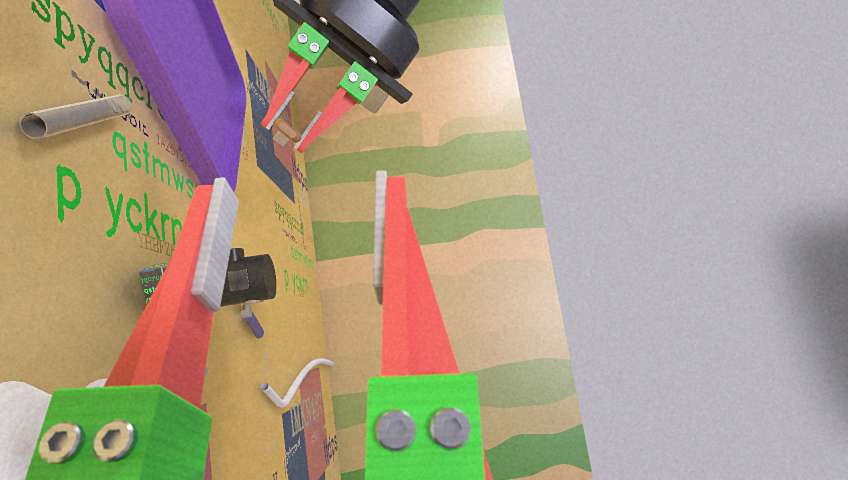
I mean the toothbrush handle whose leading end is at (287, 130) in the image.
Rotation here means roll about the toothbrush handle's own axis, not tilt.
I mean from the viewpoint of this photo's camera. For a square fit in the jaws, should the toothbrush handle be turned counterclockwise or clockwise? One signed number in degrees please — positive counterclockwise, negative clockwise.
3
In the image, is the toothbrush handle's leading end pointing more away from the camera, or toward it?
Toward
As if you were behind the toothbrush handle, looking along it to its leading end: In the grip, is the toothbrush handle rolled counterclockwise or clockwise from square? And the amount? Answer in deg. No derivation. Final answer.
Counterclockwise, 3°
